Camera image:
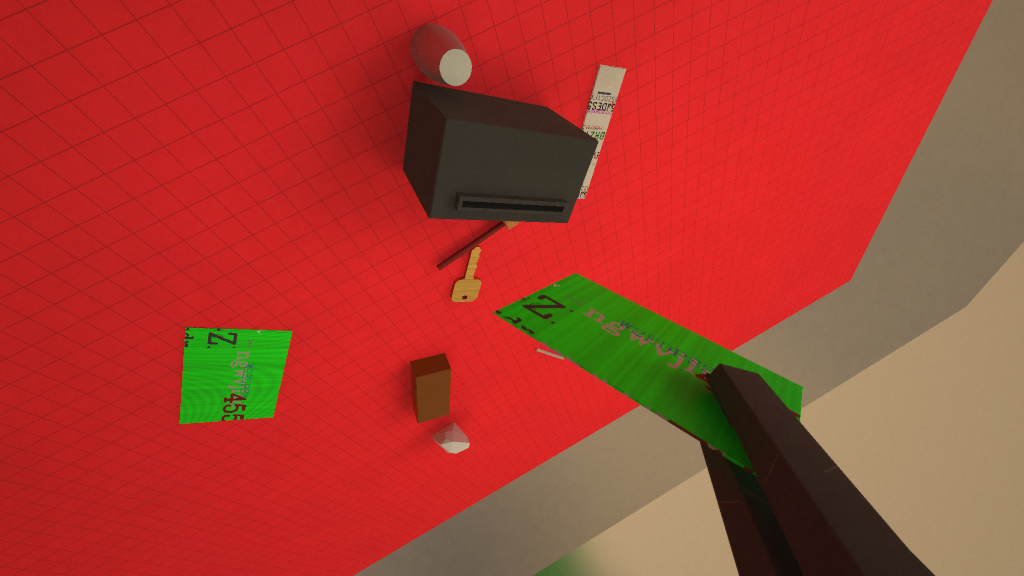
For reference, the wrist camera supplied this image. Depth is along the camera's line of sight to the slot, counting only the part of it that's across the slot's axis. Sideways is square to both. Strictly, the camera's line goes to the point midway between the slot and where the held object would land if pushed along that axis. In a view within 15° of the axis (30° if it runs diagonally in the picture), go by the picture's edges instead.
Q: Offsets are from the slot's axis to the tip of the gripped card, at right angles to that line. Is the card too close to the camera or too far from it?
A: Too close
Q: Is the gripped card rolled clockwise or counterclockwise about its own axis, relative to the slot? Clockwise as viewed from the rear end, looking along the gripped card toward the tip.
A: clockwise
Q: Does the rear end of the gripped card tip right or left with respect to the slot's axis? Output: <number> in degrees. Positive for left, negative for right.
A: -21.9
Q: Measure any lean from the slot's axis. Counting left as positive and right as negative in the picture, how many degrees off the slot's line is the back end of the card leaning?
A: -21.9°
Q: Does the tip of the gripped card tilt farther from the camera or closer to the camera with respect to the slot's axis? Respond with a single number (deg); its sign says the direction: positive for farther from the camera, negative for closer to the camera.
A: -16.8
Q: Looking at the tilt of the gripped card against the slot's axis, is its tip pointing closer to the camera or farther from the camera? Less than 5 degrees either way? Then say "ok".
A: closer
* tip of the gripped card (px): [540, 290]
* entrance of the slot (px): [516, 206]
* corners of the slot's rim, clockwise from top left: [463, 200], [564, 206], [562, 212], [461, 207]
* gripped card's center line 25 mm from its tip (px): [600, 323]
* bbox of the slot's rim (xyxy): [461, 200, 564, 212]
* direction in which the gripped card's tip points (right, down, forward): [-0.78, -0.44, 0.45]
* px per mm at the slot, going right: 2.1
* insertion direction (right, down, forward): [-0.40, -0.61, 0.68]
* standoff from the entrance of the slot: 63.5 mm
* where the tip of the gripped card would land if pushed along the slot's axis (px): [479, 206]
